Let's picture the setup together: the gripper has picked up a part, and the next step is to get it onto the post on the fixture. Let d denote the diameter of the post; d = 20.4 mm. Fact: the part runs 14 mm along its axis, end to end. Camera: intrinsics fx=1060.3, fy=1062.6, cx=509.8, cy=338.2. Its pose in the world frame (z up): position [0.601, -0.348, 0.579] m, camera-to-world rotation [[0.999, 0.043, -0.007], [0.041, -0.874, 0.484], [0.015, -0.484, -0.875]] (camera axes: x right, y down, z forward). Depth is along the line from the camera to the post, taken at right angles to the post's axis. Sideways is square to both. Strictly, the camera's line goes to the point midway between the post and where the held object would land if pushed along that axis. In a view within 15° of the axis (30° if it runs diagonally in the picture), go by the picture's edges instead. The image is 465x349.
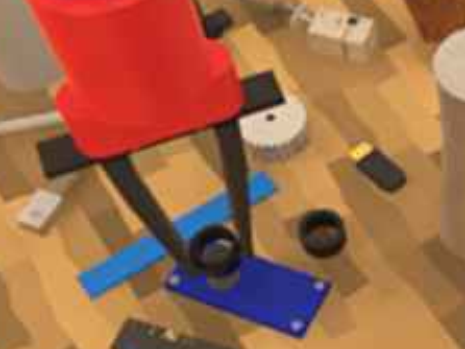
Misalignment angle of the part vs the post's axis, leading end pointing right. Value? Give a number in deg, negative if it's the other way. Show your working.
Leading end at (219, 256)
10 mm back along its center line: (215, 250)
If it were straight, that would be at (215, 247)
The difference has a component of 1.1 px left
At about 1.67 px/mm, that's 1.1 / 1.67 = 0.7 mm
Its back end leans asin(0.7 / 10) = 4° that way, so its leading end points right
So: 4
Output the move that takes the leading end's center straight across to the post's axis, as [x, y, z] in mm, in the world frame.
[-2.5, 0.6, 0.0]
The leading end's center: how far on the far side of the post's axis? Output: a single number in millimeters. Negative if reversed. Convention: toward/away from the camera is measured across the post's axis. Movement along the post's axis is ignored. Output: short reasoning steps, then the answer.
Leading end at (219, 256), post at (216, 259)
Gap along the axis ≈ 4.0 mm
Pushed straight on, it lands at (220, 260)
Its miss has a component of 2.3 px to the near side
Scale that way ≈ 1.32 px/mm
Offset = 2.3 / 1.32 = 1.7 mm
So: -1.7
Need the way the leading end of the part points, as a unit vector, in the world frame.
[-0.01, 0.17, -0.99]
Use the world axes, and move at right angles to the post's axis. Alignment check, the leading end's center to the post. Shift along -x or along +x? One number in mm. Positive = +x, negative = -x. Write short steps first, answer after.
Move right ≈ -2.0 mm, along [0.88, 0.47, 0.00]
Move to the far side ≈ 1.8 mm, along [-0.47, 0.88, 0.00]
x: -2.0 × 0.88 + 1.8 × -0.47 = -2.6 mm
So: -2.6
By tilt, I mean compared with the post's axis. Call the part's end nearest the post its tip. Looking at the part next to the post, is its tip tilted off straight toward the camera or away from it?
Its tip is tilted off away from the camera.
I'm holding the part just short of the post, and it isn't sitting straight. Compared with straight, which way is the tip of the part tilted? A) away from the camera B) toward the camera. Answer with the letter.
A
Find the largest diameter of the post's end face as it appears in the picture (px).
33
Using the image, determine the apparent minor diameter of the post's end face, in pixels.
27
